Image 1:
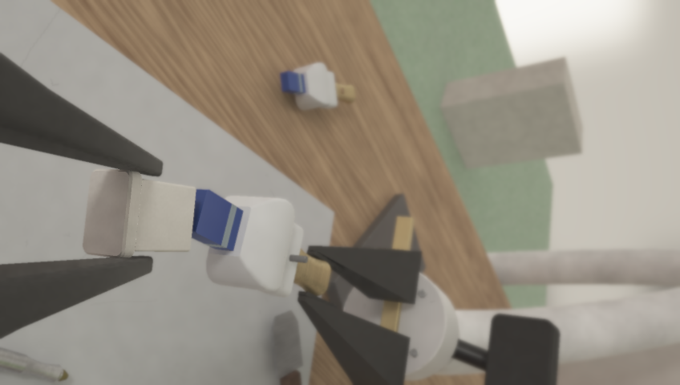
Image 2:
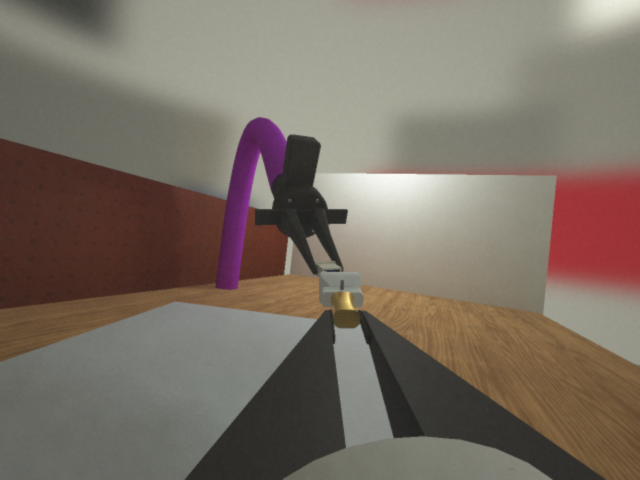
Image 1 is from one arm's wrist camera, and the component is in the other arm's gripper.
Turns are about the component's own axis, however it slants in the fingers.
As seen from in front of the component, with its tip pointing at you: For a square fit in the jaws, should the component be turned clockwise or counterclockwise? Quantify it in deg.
0°
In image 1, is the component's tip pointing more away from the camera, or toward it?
Toward
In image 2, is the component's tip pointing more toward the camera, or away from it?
Away
